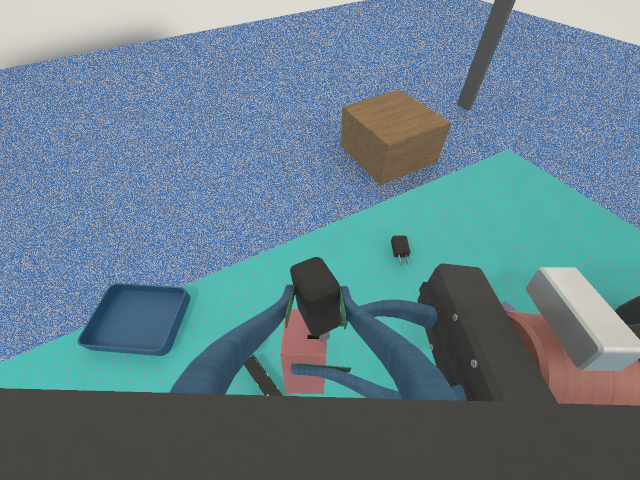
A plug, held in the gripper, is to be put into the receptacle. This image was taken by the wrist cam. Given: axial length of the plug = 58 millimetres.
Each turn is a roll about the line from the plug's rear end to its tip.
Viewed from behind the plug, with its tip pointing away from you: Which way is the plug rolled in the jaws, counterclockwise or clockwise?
counterclockwise

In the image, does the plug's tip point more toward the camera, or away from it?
away

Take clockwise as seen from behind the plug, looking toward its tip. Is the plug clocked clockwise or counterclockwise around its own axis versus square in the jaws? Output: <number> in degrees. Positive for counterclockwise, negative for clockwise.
26

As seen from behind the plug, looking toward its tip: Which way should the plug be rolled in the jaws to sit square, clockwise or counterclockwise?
clockwise

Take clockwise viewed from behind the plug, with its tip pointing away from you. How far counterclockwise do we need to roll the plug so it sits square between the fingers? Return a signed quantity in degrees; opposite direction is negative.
-26
